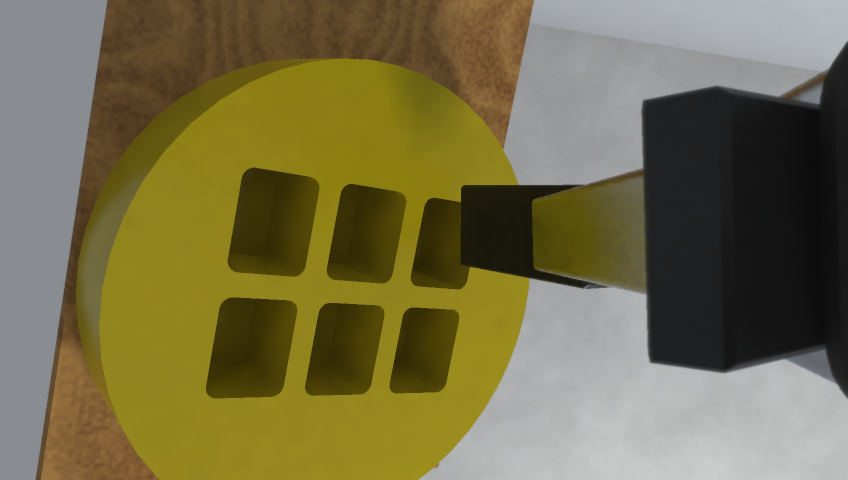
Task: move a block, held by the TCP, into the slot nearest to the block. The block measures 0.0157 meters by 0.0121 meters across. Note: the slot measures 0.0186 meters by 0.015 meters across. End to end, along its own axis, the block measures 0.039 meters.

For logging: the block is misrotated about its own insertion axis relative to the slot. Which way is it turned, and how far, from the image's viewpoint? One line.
counterclockwise 8 degrees

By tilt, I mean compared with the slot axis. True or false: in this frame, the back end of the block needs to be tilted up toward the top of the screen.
False

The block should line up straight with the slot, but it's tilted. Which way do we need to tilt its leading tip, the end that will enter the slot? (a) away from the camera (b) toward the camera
b

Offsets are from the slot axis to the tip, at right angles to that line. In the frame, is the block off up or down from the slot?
up

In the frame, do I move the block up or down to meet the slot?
down
